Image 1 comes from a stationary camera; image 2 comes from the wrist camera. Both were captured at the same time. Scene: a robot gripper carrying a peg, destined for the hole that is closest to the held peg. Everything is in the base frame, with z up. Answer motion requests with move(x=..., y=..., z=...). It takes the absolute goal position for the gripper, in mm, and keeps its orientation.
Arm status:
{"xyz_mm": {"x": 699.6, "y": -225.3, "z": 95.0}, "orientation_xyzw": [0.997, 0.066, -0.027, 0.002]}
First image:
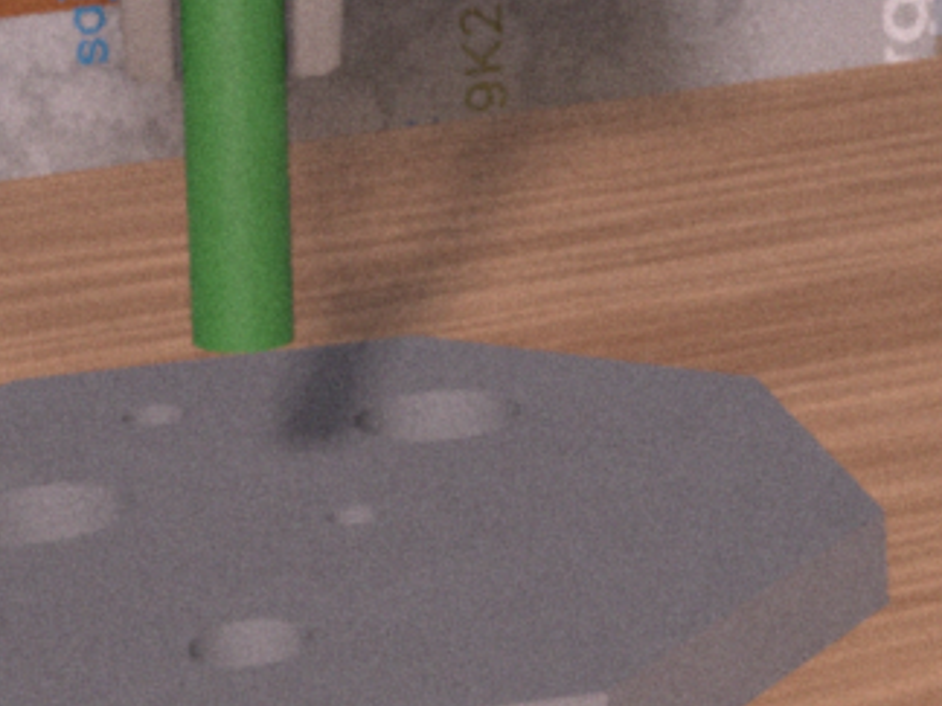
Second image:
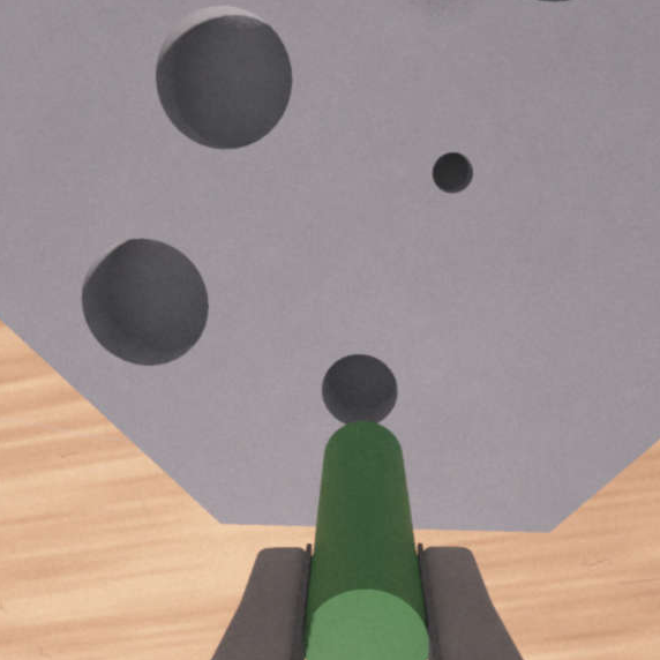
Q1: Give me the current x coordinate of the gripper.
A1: 699.6
